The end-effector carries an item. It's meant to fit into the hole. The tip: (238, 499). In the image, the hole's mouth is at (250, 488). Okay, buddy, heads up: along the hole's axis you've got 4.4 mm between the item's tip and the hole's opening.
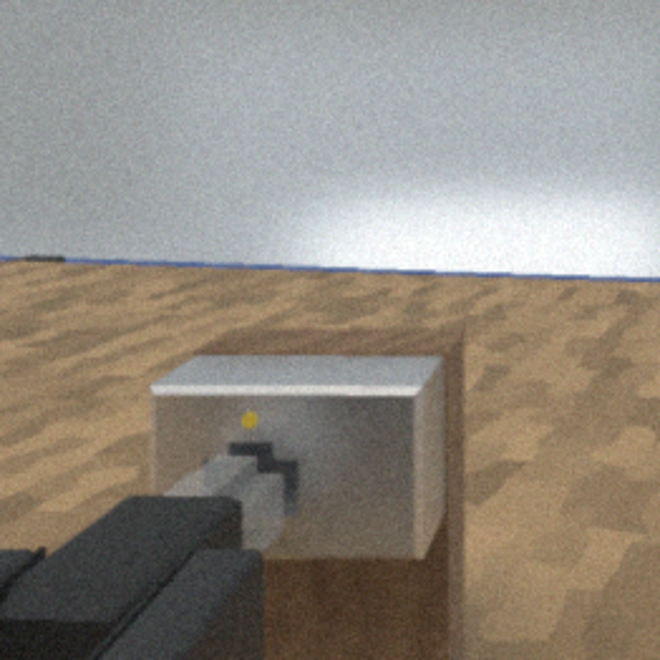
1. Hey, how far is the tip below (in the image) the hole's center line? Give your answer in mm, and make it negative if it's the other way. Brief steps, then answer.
Tip at (238, 499), hole at (250, 488)
Gap along the axis ≈ 4.4 mm
Pushed straight in, it lands at (250, 486)
Its miss has a component of 1.6 px up in the image
Scale that way ≈ 7.91 px/mm
Offset = 1.6 / 7.91 = 0.2 mm
Answer: -0.2

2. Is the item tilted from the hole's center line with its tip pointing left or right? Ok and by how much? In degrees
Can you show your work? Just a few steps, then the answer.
Tip at (238, 499)
30 mm back along its center line: (116, 613)
If it were straight, that would be at (128, 613)
The difference has a component of 11.6 px left
At about 10.24 px/mm, that's 11.6 / 10.24 = 1.1 mm
Its rear end leans asin(1.1 / 30) = 2° that way, so its tip points right
Answer: Right, 2°
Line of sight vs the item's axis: 29°
